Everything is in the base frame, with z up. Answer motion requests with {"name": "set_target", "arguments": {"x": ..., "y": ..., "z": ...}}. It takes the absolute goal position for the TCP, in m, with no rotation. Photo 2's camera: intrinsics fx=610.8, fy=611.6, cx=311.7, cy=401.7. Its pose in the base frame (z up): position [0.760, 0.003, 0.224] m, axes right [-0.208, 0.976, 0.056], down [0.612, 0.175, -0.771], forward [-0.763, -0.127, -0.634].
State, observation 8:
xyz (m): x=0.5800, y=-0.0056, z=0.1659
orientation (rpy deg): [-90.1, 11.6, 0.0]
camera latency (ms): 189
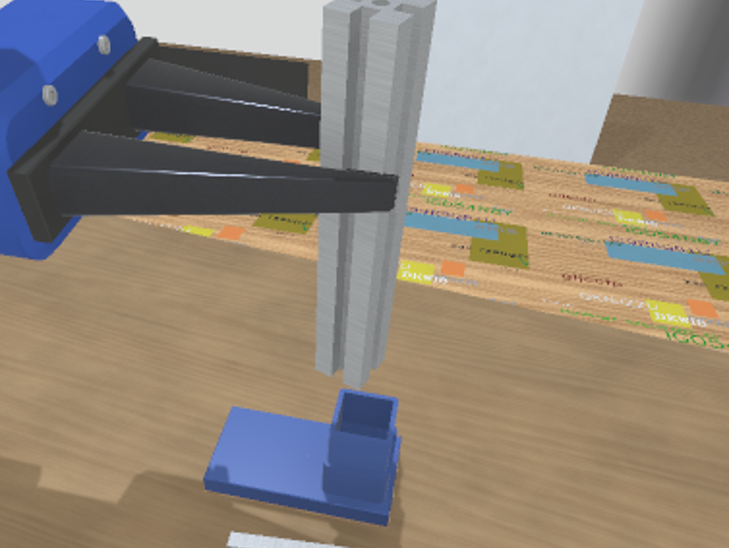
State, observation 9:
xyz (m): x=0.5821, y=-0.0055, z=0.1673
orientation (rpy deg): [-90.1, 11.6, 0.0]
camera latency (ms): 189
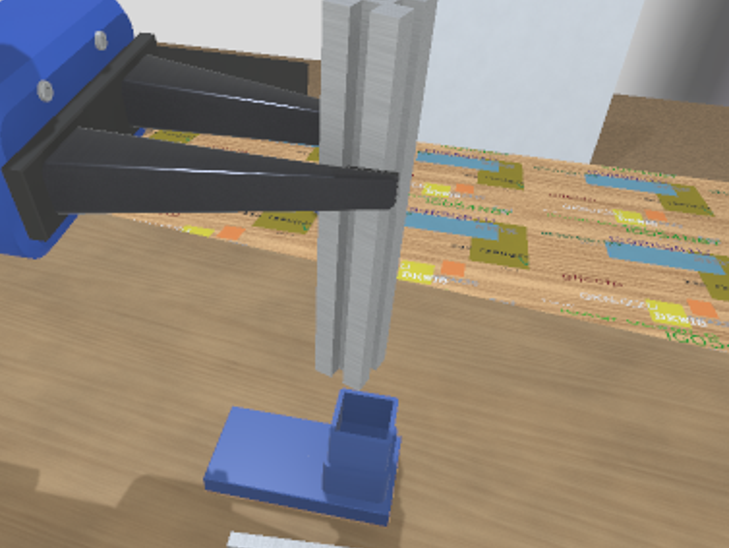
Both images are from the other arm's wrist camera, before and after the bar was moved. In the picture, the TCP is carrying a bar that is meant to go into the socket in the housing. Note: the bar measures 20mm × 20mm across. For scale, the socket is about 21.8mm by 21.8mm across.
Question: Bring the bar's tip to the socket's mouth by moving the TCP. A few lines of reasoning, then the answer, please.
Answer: Now at x=0.5821, y=-0.0055, z=0.1673
Move by x=-0.0038, y=0.0084, z=-0.0275
x: 0.5821 - 0.0038 = 0.5783
y: -0.0055 + 0.0084 = 0.0029
z: 0.1673 - 0.0275 = 0.1398
So: {"name": "set_target", "arguments": {"x": 0.5783, "y": 0.0029, "z": 0.1398}}
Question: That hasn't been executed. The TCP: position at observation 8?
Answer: x=0.5800, y=-0.0056, z=0.1659
